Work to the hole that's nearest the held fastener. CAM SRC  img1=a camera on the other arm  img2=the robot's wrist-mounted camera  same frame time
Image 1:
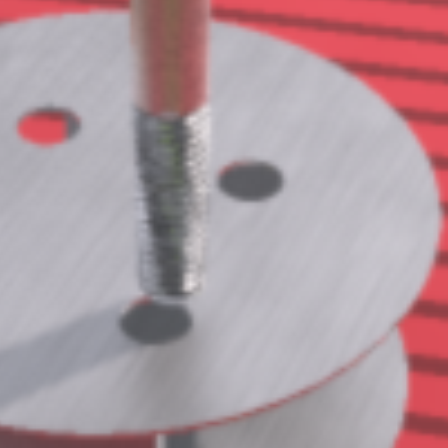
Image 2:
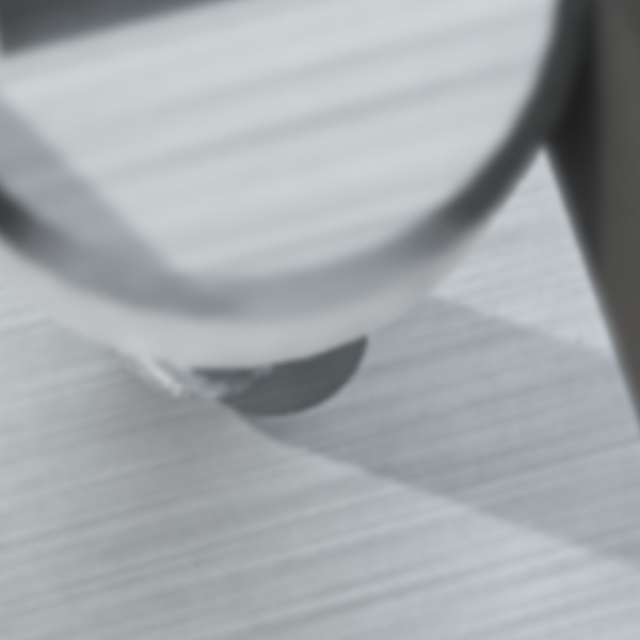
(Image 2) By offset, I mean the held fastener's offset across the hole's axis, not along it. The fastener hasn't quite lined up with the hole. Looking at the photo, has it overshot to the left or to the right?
It has overshot to the left.

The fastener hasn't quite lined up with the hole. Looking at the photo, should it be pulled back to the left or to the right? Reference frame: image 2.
It should be pulled back to the right.

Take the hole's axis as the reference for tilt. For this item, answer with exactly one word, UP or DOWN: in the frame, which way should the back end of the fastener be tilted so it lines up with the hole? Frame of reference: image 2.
UP

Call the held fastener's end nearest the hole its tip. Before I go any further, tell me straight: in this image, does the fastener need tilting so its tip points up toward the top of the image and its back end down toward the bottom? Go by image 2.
No
